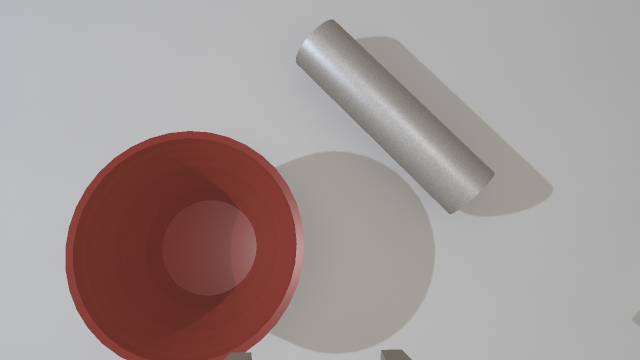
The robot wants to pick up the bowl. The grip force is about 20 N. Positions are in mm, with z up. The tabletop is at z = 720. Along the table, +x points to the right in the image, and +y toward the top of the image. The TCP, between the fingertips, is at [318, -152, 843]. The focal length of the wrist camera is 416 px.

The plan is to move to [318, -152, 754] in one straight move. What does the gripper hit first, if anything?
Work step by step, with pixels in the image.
Path of the gripper's tip: [316, 357] to [315, 311]
Height above the table: 123 mm to 34 mm
After 74 mm, a finger hits the bowl at [272, 320].
Answer: The bowl
